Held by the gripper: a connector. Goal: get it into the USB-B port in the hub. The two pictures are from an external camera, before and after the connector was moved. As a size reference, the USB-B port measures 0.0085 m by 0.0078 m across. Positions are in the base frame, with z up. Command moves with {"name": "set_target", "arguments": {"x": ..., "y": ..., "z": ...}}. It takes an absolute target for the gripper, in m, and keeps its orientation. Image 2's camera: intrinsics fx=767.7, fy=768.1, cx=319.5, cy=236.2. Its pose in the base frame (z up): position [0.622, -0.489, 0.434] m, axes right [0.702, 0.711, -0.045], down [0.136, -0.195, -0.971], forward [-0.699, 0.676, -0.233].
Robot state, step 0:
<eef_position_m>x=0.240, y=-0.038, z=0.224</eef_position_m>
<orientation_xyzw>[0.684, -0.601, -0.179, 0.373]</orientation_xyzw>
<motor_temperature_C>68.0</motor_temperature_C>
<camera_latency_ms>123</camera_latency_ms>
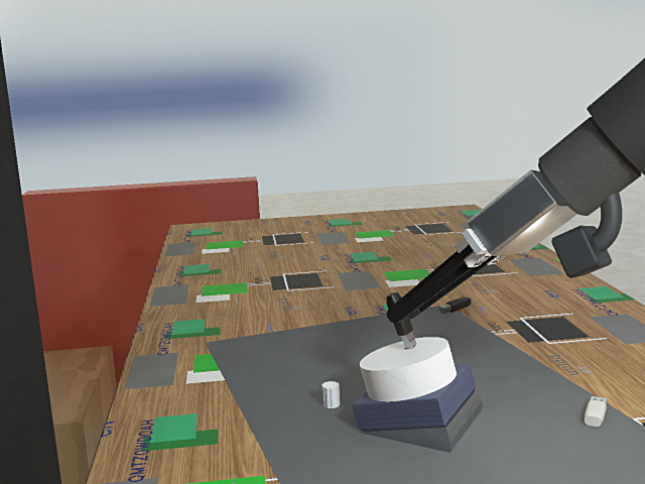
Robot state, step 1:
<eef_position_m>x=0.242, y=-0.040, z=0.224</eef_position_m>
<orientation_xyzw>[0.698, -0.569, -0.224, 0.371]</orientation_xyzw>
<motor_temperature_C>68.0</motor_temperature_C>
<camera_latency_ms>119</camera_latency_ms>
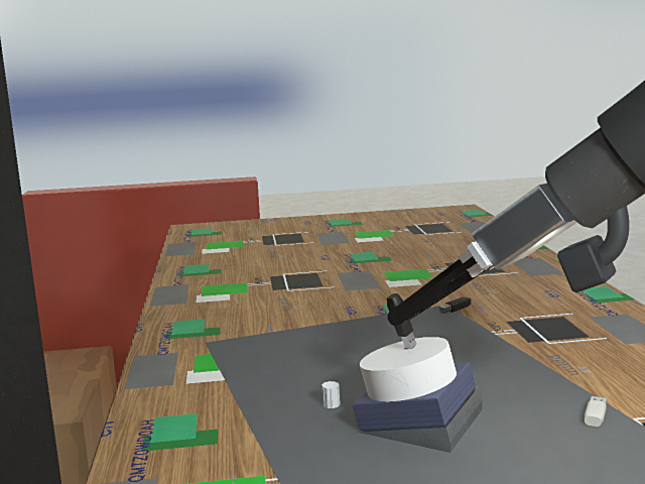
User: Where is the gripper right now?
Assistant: x=0.242, y=-0.040, z=0.224
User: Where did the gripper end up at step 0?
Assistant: x=0.240, y=-0.038, z=0.224
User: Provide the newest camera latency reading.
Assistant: 119 ms
